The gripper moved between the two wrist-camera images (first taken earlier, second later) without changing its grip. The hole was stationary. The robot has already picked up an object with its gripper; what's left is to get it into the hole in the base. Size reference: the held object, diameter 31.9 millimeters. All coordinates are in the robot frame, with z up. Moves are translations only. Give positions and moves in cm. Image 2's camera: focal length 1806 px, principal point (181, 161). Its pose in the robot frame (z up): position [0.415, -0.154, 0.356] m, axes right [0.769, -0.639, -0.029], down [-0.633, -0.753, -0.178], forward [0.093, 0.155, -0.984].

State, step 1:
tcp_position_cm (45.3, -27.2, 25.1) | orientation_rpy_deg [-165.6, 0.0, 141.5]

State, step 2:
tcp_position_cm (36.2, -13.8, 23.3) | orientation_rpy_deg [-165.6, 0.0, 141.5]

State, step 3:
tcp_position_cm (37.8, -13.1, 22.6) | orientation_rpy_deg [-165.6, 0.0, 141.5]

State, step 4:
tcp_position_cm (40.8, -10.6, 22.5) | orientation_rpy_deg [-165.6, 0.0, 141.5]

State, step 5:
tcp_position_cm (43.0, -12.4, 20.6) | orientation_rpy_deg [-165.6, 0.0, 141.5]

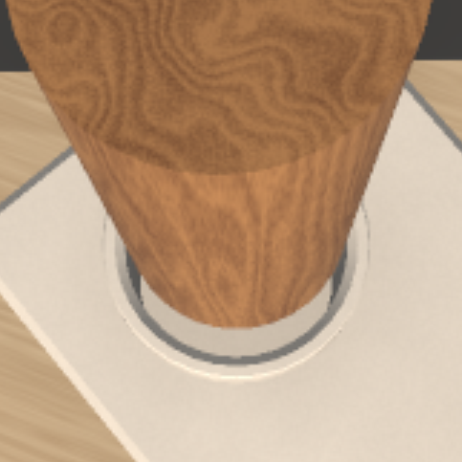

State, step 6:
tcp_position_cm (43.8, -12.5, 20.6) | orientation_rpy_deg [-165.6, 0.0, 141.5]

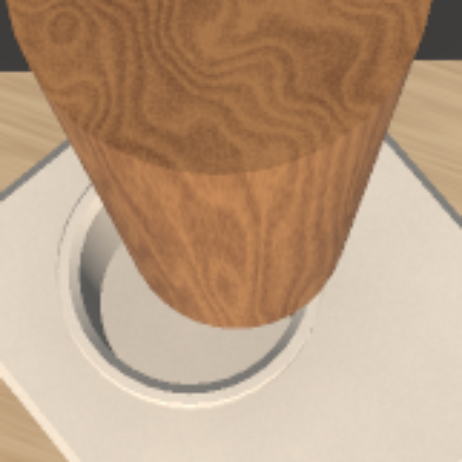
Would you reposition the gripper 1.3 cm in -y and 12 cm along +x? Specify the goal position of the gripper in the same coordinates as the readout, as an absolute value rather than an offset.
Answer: (55.8, -13.8, 20.6)

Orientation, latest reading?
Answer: [-165.6, 0.0, 141.5]
